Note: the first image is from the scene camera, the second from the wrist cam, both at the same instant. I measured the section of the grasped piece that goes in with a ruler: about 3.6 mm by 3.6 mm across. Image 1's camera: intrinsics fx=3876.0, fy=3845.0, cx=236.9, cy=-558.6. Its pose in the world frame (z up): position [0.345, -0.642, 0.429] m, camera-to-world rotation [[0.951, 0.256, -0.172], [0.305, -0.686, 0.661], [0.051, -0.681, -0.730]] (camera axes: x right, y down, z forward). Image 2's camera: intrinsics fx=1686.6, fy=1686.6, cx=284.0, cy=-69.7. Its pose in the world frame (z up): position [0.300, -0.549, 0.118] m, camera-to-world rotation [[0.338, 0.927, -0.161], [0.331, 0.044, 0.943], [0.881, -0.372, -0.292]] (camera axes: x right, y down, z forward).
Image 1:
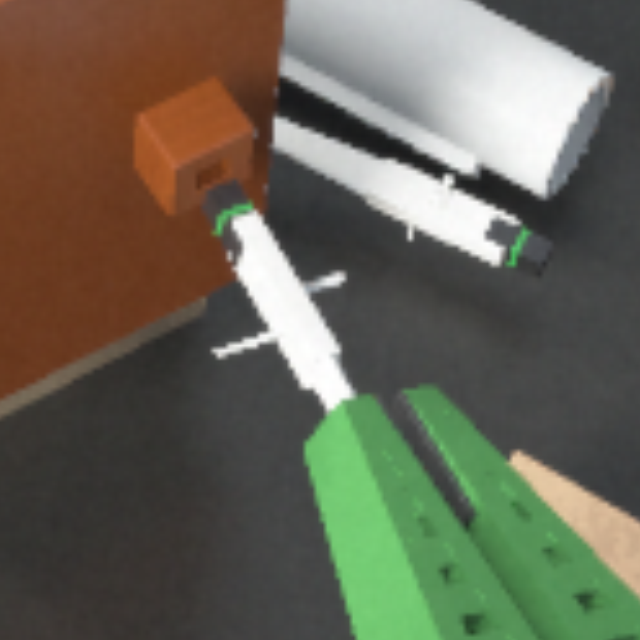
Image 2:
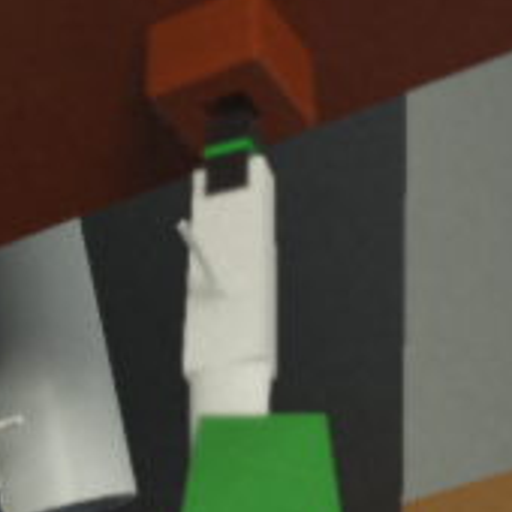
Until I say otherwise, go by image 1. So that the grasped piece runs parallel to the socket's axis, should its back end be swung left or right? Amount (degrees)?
Right, 4°
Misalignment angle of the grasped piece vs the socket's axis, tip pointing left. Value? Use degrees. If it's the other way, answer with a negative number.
-4
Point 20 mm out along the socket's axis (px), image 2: (236, 320)
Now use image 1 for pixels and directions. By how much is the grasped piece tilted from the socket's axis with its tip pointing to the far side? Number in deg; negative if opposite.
1
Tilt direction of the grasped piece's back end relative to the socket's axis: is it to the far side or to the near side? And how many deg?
Near side, 1°
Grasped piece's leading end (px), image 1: (218, 193)
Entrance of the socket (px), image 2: (231, 113)
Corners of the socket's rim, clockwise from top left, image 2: (197, 107), (241, 90), (265, 118), (222, 135)
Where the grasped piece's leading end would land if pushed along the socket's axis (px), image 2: (234, 101)
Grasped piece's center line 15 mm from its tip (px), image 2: (232, 276)
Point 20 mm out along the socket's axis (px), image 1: (312, 314)
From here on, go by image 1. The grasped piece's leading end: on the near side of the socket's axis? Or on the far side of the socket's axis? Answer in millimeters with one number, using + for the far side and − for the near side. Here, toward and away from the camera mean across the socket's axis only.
-1.2
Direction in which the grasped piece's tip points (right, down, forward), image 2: [-0.01, -0.63, 0.78]
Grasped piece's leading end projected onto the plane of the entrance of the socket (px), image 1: (205, 173)
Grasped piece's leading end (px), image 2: (235, 128)
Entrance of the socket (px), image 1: (213, 173)
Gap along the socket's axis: 2.8 mm
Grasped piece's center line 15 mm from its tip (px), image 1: (283, 303)
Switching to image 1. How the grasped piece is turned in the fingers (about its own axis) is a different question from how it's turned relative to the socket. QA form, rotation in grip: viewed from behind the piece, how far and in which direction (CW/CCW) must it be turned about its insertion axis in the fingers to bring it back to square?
19° CW
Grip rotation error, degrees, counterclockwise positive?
+19°
